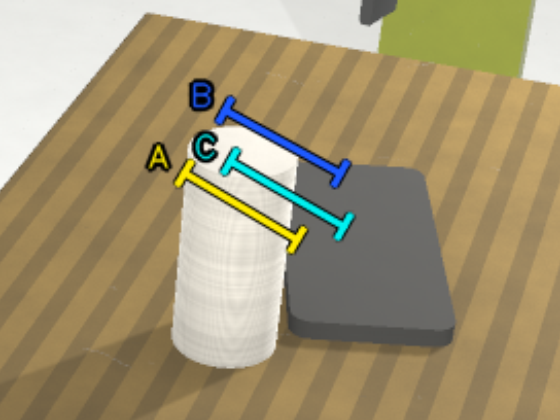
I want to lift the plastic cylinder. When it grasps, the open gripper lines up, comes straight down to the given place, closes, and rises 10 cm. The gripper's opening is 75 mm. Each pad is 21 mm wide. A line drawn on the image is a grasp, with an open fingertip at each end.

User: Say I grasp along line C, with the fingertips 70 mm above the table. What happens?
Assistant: It slips out as the fingers close.
